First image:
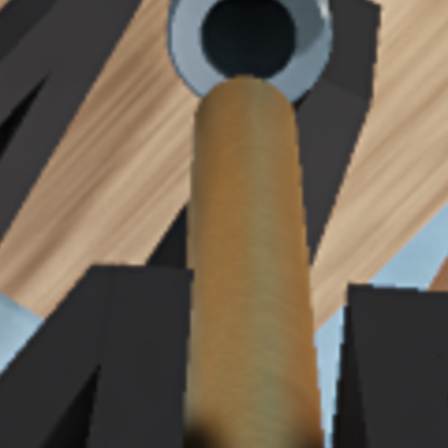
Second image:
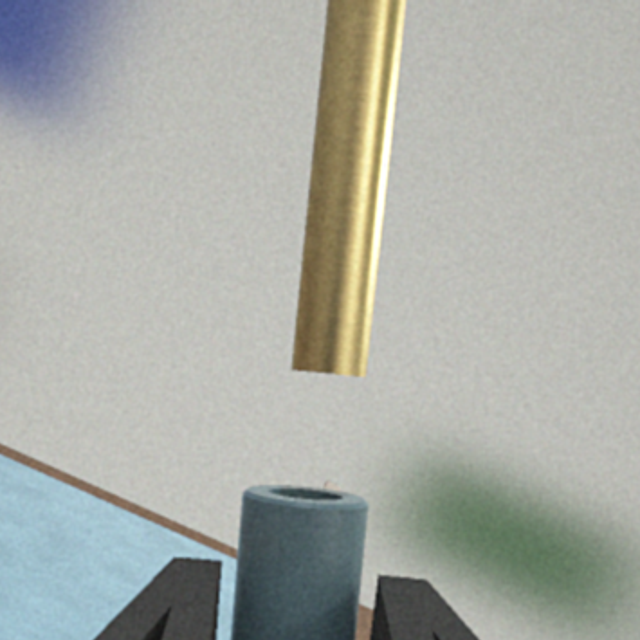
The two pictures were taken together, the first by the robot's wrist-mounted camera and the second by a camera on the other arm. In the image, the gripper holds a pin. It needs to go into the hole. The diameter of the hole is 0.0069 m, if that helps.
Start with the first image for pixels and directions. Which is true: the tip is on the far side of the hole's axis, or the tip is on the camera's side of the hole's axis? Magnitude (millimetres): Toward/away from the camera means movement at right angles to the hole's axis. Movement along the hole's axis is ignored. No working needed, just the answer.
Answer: far side, 2 mm
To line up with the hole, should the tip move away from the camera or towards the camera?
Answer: towards
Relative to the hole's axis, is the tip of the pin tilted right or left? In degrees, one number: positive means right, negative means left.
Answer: -1
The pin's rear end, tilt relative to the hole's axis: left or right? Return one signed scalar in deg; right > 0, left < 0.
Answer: 1
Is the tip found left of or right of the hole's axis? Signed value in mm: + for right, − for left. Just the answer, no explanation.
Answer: 0
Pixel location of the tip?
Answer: (244, 124)
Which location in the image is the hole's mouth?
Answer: (248, 37)
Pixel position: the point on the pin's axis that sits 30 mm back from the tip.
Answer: (248, 333)
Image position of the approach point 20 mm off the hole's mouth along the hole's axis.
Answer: (247, 139)
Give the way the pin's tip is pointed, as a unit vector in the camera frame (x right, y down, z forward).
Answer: [0.06, -0.30, 0.95]
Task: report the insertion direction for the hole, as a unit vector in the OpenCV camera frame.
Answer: [0.07, -0.29, 0.95]
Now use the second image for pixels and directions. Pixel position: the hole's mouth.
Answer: (305, 494)
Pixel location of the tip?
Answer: (328, 373)
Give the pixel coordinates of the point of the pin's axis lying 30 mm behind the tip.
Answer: (364, 23)
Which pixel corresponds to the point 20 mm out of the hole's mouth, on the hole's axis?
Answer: (325, 274)
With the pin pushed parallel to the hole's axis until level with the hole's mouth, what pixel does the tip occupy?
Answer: (316, 498)
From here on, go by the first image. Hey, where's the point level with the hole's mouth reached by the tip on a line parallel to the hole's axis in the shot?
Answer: (245, 69)
